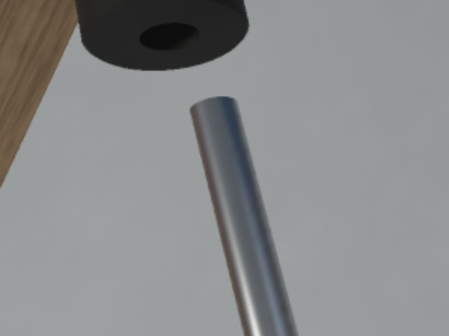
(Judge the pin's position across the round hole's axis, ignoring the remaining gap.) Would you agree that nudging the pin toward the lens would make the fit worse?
No
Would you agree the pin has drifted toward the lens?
No
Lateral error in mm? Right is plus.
2.8 mm
